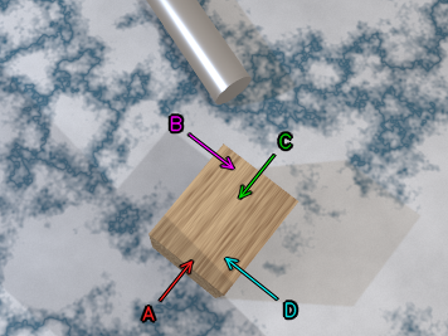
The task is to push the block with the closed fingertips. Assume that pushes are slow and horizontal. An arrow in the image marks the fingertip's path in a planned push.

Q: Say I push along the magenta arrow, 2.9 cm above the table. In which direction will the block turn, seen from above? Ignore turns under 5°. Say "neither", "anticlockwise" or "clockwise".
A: clockwise
